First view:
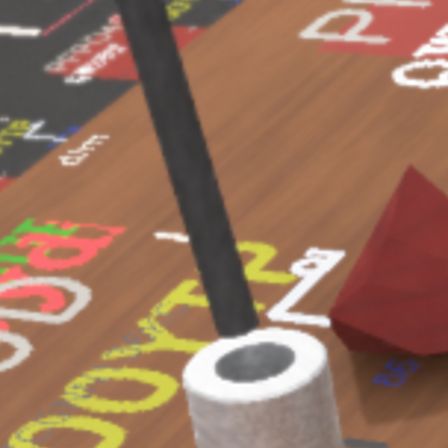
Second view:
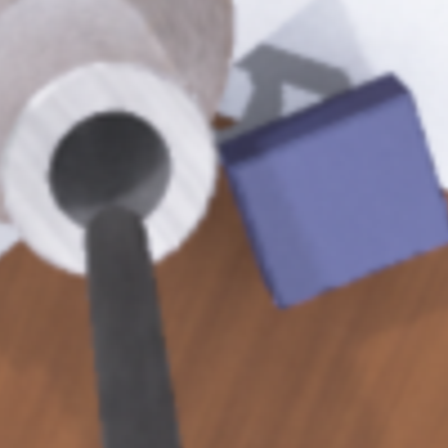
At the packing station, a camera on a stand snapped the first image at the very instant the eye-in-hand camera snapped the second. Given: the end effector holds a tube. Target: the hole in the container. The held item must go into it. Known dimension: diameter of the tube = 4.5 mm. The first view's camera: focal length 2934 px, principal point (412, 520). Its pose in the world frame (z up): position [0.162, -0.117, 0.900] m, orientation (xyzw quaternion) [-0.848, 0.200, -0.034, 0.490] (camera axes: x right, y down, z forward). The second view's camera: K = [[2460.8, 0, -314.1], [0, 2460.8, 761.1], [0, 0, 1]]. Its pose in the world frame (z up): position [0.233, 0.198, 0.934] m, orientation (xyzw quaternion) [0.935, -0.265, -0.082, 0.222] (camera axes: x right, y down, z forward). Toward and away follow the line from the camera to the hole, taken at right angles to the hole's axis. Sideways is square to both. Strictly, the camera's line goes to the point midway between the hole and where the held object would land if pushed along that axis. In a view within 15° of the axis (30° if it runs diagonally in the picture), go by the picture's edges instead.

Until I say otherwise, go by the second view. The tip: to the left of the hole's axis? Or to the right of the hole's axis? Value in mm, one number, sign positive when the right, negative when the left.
-2
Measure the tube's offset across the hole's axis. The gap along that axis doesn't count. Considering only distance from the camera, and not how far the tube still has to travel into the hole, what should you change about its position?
Move it closer to the camera
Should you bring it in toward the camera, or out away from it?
In toward the camera
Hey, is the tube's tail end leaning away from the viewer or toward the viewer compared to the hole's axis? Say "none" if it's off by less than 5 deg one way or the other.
none
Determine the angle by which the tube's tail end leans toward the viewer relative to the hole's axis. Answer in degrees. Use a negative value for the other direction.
-2
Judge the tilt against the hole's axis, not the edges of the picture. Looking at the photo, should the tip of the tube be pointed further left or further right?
It should be pointed further left.
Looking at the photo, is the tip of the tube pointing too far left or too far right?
It's pointing too far right.
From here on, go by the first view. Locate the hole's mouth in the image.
(254, 362)
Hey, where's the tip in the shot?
(238, 326)
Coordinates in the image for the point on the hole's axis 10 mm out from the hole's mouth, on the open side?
(238, 278)
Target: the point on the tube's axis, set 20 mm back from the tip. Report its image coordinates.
(187, 159)
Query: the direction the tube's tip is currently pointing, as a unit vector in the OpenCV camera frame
[0.22, 0.79, 0.57]
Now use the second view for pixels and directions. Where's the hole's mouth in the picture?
(109, 172)
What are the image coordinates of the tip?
(115, 237)
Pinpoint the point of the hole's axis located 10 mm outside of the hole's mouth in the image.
(127, 208)
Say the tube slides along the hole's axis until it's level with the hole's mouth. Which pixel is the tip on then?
(105, 215)
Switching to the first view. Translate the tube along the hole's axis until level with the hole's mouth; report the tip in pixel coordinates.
(247, 377)
